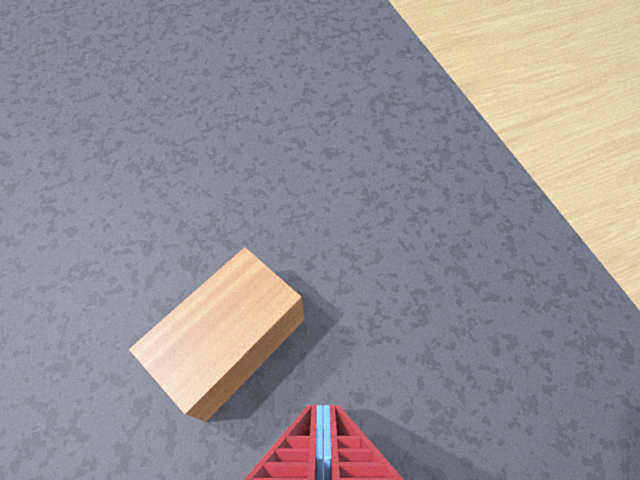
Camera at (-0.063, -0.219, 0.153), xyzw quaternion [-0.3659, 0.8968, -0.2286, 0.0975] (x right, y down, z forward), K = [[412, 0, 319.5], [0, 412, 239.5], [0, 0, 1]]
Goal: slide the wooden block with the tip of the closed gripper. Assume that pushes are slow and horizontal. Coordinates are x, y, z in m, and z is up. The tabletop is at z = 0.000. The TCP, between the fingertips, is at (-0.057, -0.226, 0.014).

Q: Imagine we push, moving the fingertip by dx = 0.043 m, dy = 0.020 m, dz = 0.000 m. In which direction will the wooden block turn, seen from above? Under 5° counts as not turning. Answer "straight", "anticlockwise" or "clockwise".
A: clockwise

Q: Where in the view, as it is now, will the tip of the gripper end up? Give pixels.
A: (186, 376)

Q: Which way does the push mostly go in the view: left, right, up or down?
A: left

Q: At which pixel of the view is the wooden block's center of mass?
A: (225, 333)

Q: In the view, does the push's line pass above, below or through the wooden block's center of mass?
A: Below it
